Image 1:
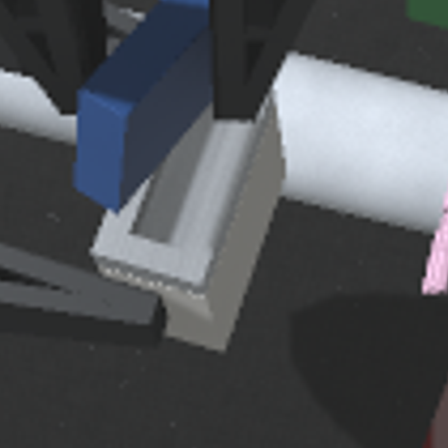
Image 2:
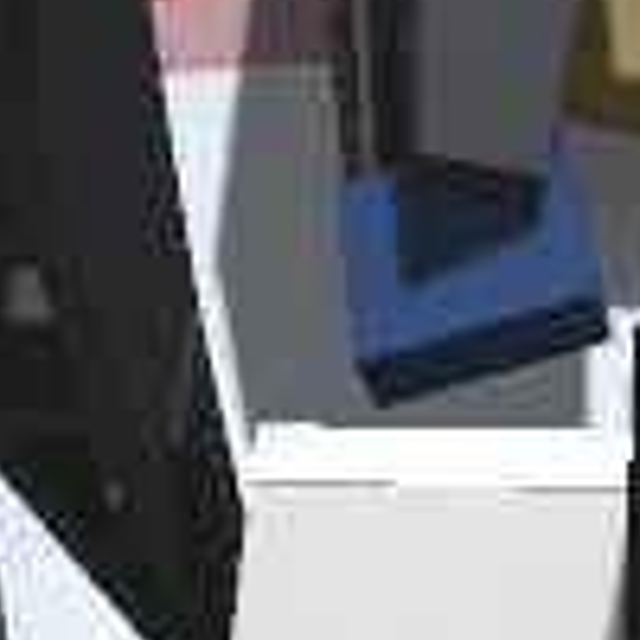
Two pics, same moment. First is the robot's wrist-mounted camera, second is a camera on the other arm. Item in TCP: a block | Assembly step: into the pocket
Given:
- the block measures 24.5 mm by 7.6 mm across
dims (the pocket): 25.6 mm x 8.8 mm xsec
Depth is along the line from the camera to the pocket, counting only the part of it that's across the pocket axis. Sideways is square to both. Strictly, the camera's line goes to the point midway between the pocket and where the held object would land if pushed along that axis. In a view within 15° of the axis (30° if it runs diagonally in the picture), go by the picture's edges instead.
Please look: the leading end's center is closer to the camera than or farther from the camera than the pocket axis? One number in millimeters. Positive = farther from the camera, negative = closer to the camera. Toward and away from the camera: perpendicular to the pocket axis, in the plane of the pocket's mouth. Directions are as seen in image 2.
-3.7

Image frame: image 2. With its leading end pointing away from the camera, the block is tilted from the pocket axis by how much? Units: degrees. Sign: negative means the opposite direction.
-10

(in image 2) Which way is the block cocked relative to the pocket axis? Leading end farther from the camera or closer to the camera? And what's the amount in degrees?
10 degrees closer

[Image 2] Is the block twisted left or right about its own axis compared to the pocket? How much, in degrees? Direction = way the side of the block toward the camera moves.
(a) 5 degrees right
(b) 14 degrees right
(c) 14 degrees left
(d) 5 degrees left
c

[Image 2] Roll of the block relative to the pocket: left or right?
left

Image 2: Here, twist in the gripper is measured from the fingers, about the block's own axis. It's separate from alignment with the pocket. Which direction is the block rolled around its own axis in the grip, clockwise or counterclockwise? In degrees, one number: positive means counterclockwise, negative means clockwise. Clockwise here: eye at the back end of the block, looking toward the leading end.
-30

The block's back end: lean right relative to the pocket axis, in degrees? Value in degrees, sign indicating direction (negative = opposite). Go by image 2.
-10

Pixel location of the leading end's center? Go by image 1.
(144,144)

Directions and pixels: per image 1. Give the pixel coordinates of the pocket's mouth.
(183,167)

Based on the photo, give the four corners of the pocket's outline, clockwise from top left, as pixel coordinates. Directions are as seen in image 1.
(185,89), (237,103), (182,249), (128,234)

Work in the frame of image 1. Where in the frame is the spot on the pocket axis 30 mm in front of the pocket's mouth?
(156,78)

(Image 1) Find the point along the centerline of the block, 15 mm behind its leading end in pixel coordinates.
(151,87)

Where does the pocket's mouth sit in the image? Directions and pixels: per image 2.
(447,479)

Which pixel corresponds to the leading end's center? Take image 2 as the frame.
(484,353)

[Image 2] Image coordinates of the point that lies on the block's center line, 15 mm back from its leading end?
(467,245)

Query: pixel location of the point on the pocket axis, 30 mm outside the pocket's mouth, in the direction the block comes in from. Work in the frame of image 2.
(468,229)

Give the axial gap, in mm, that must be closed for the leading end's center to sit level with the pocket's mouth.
12.3 mm

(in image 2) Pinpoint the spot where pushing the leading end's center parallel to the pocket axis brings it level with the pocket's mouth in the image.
(476,461)

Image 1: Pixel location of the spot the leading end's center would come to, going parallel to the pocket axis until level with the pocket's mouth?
(156,178)

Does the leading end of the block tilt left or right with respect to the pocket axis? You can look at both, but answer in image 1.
left

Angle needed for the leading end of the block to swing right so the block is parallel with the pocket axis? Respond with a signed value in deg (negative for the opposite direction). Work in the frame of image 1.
13
